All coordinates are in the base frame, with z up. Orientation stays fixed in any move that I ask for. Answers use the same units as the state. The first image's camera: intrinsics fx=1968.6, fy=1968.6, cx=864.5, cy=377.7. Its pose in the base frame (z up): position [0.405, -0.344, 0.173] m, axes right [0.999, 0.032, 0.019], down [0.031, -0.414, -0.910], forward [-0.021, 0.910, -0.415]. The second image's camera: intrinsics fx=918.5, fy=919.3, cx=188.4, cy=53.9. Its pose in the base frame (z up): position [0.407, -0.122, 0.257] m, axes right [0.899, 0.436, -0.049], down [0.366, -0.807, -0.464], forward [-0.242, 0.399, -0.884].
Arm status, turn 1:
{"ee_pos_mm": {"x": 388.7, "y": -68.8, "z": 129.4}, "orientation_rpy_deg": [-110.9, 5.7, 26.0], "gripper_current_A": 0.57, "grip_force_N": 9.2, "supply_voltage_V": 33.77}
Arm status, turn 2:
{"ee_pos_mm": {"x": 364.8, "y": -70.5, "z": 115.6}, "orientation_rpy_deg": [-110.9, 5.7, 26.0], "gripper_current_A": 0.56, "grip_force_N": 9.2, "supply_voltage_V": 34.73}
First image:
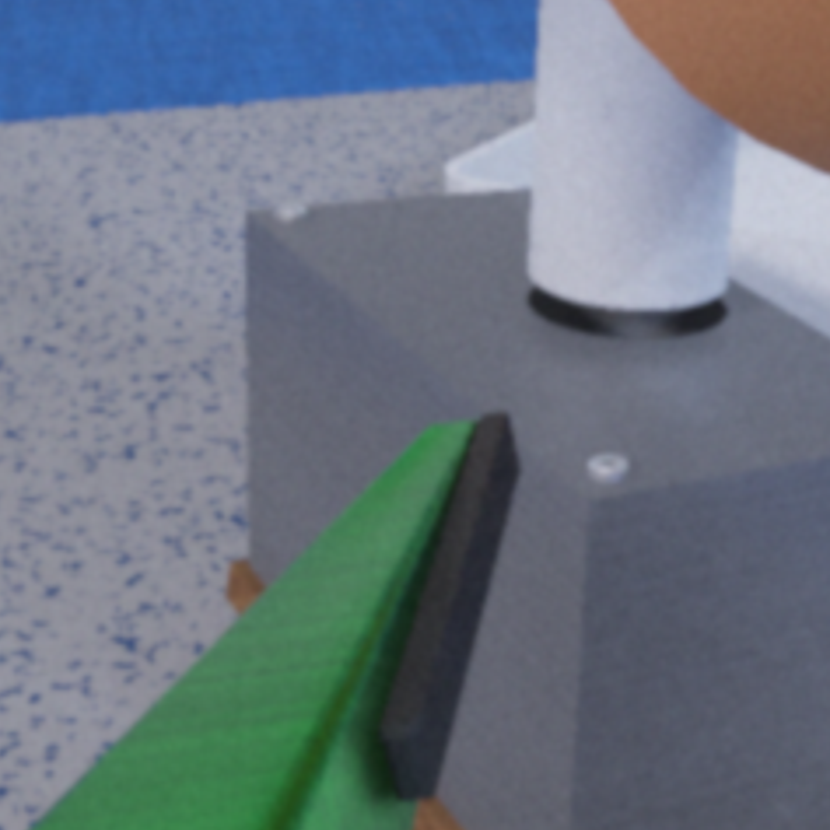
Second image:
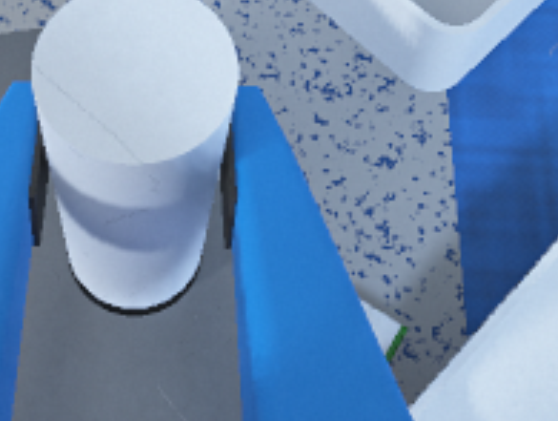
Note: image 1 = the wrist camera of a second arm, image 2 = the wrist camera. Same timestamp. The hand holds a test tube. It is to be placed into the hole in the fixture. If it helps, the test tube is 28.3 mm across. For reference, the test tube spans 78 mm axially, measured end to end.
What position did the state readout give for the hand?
{"x": 364.8, "y": -70.5, "z": 115.6}
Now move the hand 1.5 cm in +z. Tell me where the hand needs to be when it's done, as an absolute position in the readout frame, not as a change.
{"x": 364.8, "y": -70.5, "z": 130.6}
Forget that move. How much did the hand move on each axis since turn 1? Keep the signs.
{"x": -23.9, "y": -1.7, "z": -13.8}
